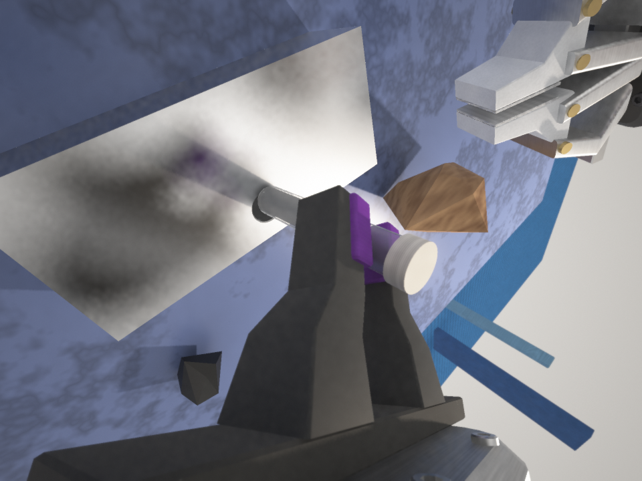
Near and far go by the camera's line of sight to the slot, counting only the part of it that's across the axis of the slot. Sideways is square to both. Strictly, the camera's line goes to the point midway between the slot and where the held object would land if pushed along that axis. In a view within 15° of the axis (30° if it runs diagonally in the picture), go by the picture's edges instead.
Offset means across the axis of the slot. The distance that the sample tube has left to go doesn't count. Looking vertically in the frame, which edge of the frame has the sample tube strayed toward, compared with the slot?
The top edge

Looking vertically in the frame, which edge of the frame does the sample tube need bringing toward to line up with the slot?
The bottom edge

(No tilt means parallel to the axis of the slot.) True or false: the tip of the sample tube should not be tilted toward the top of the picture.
False

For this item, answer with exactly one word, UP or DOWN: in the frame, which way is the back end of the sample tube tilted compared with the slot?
UP

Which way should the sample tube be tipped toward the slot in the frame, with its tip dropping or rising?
rising

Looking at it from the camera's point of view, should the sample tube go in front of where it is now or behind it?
behind
